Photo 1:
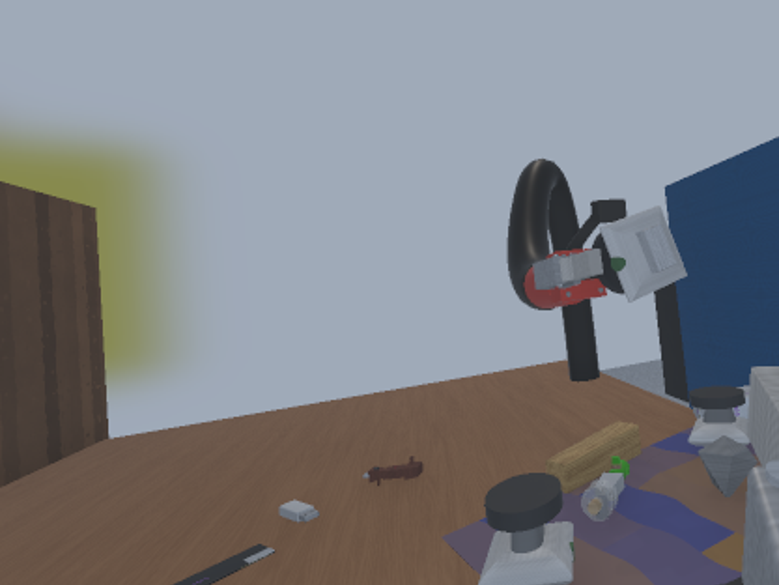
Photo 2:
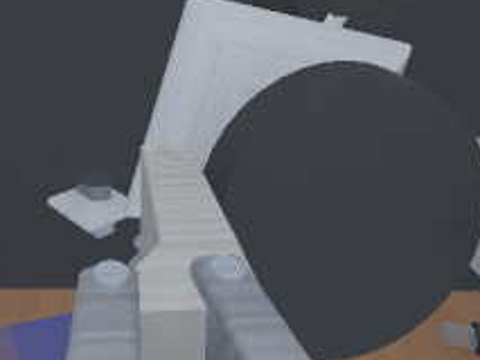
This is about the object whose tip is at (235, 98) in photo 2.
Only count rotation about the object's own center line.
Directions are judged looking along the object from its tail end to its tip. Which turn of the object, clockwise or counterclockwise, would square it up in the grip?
Counterclockwise

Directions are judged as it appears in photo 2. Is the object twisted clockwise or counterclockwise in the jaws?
Clockwise
